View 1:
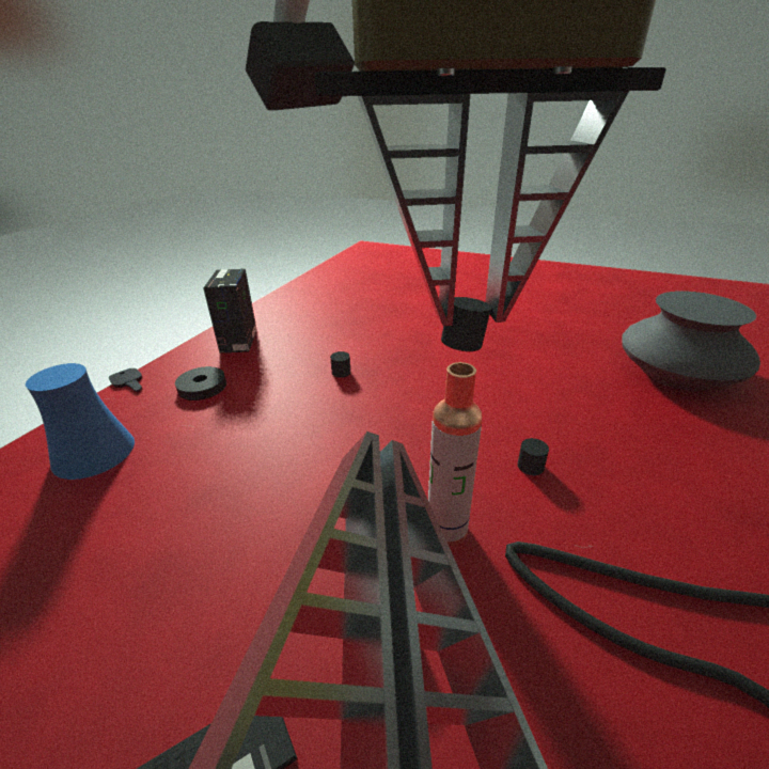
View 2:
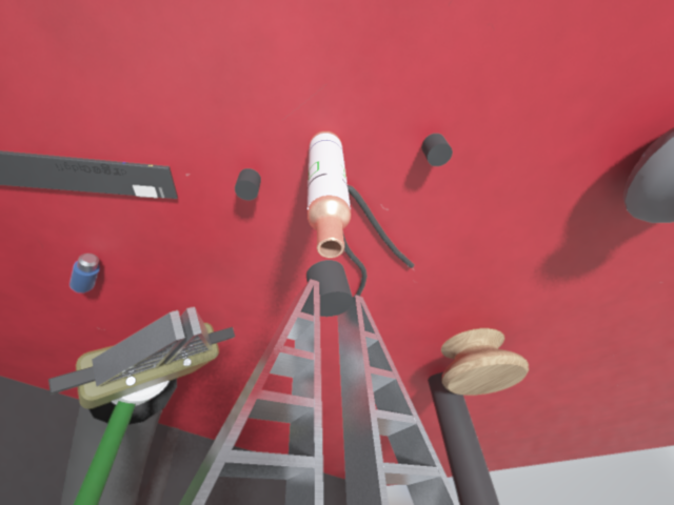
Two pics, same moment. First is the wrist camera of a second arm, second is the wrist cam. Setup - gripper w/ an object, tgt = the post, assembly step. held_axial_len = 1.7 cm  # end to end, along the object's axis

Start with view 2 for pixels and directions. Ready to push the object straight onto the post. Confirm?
Not yet. Tilt the object's back end 8.8 degrees to the left, pivoting on its leading end. Shift the object 3 mm to the right and 1 mm toward the viewer. Then guide it straight on.

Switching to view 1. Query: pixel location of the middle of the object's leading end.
(461,343)

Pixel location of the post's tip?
(461,369)

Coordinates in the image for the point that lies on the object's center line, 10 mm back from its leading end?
(466,320)

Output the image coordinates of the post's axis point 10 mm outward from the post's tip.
(463,349)

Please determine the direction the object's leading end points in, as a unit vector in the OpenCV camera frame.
[-0.12, 0.87, 0.47]

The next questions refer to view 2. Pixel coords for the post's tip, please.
(330,248)

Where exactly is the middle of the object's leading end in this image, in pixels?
(325,272)

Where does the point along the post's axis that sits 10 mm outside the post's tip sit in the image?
(331,263)

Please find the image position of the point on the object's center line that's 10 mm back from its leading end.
(329,290)

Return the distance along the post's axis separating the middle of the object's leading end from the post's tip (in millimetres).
14 mm

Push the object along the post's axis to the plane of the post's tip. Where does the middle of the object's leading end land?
(324,250)

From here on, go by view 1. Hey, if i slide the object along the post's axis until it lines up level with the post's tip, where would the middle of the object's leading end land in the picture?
(458,372)

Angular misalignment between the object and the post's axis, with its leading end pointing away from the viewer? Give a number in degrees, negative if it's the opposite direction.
-5.9

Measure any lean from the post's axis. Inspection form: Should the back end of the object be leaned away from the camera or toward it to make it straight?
The back end should be leaned 5.9° toward the camera.
